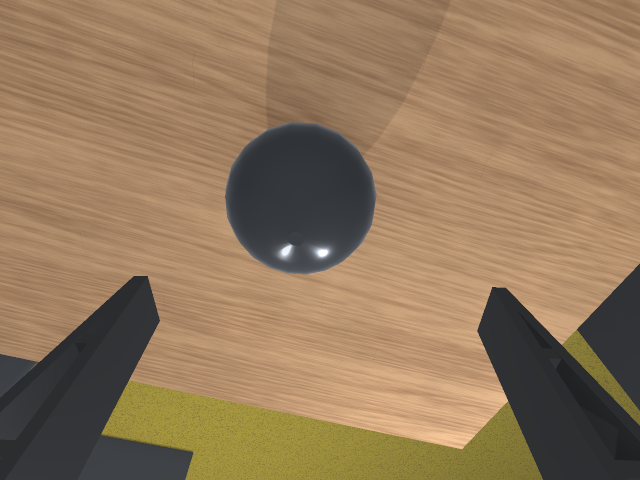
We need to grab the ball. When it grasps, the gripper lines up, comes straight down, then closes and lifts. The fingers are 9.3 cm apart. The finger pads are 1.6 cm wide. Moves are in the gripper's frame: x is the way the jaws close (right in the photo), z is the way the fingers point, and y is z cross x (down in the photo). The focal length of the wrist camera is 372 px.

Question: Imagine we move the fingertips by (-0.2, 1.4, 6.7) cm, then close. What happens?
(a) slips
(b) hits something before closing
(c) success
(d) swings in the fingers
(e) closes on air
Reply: c
